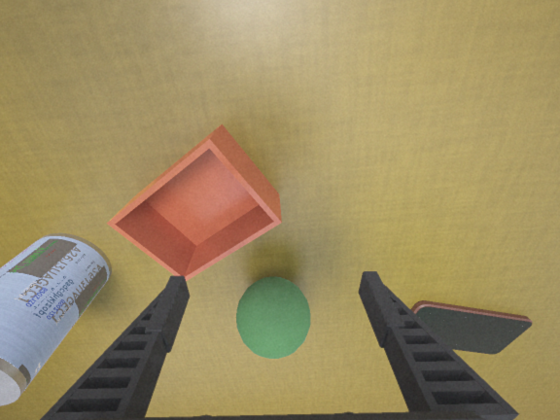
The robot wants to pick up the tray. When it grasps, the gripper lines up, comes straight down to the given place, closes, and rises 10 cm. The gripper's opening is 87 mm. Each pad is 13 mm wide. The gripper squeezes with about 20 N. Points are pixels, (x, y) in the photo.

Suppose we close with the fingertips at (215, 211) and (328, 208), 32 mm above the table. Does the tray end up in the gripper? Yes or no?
Yes
